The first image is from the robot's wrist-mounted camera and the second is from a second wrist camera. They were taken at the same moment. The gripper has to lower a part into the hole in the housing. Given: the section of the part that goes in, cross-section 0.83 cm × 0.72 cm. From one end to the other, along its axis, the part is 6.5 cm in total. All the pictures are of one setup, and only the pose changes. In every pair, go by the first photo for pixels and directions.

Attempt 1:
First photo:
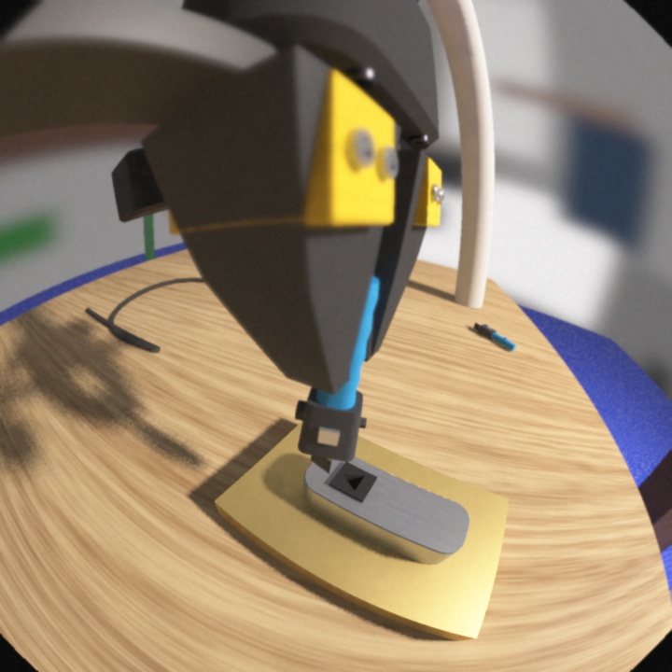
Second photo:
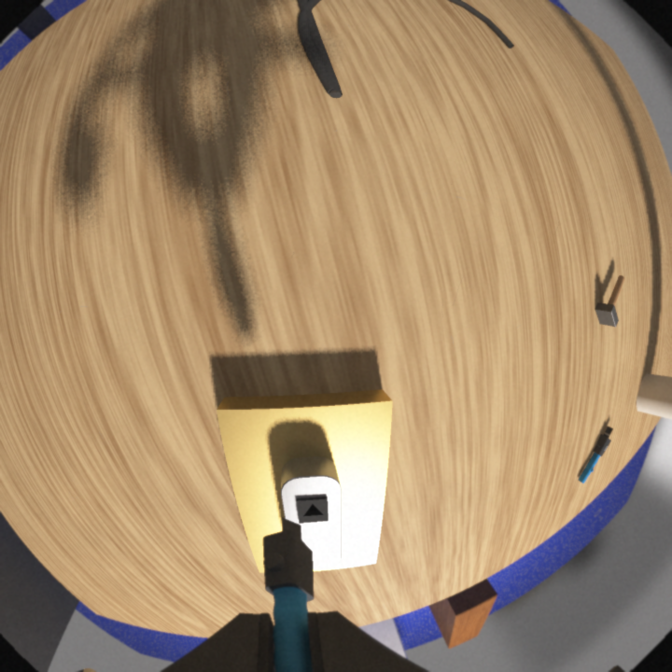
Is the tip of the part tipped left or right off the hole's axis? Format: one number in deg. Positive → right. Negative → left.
0

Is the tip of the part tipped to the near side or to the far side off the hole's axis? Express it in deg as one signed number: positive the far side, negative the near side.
0

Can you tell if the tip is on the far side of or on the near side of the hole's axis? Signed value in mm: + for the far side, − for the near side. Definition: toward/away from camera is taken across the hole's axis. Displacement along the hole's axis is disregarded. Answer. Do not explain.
-6.3

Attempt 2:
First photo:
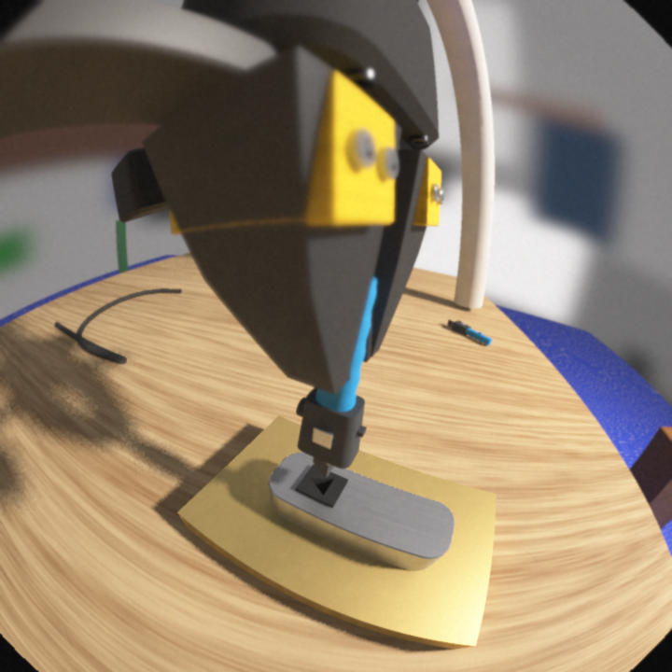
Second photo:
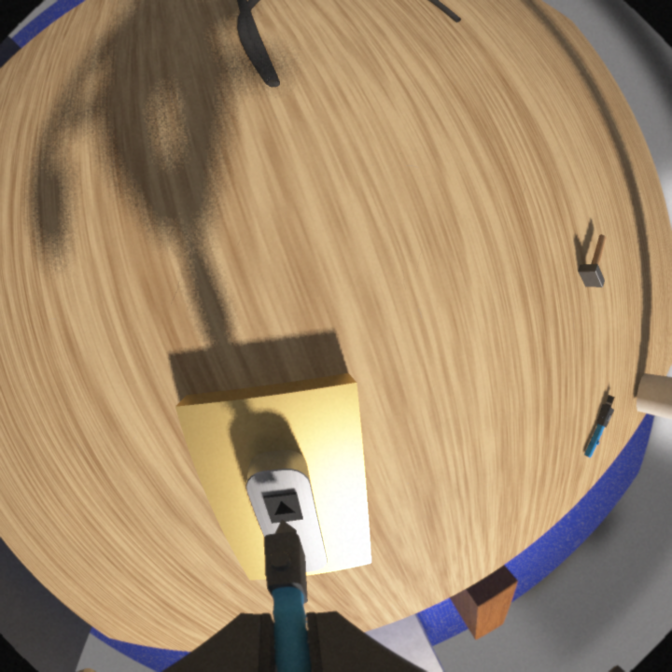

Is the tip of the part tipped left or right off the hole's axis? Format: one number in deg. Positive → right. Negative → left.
0

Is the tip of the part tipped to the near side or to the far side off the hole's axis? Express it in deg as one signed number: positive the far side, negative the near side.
0

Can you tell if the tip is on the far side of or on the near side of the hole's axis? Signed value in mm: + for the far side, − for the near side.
0.0

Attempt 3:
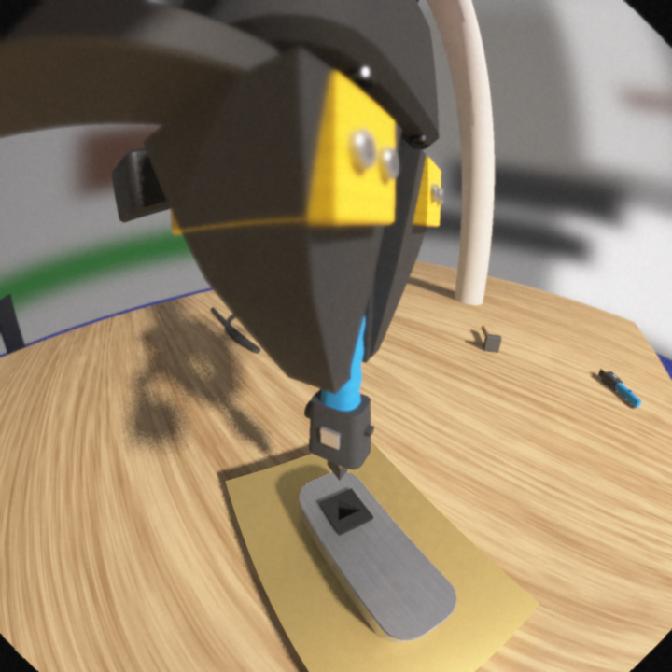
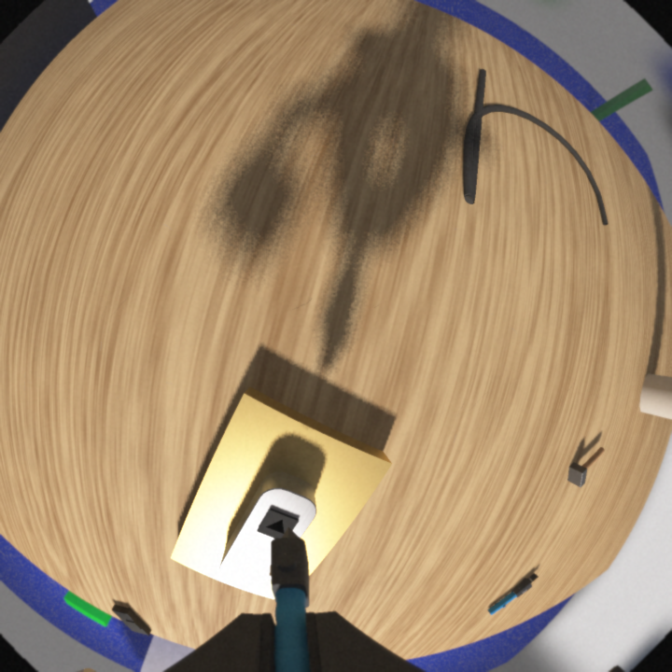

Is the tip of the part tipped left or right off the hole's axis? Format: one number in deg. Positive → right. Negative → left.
0

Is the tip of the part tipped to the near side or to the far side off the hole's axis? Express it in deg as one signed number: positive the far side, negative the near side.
0

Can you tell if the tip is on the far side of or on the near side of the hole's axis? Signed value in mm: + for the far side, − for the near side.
8.3

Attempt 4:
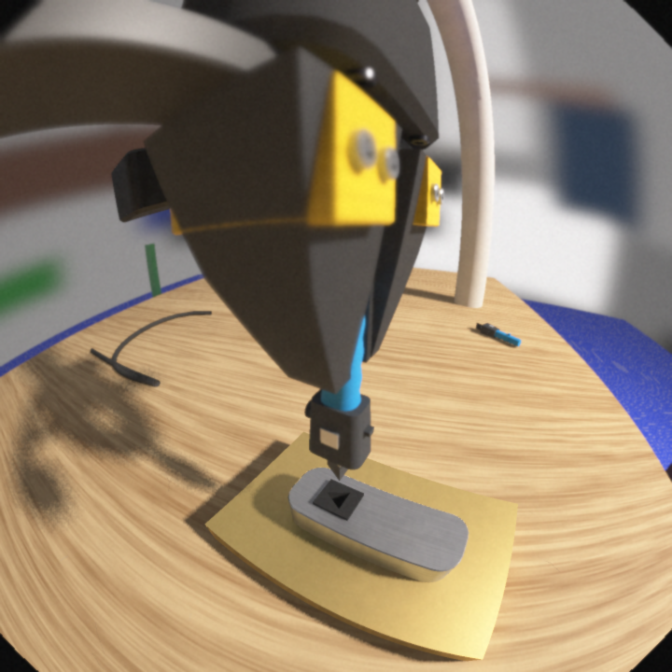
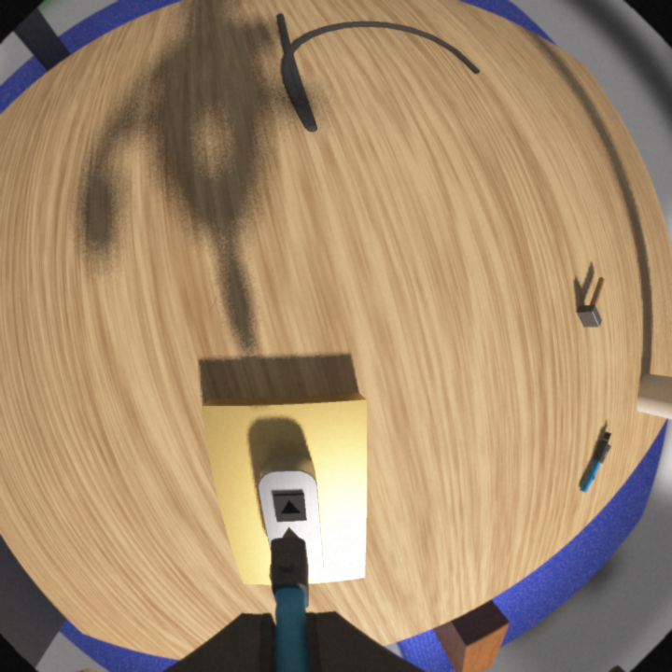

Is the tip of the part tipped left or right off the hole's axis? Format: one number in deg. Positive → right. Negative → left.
0

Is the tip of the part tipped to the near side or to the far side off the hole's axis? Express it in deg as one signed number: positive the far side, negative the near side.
0

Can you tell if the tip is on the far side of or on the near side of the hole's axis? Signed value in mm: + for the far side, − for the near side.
0.0
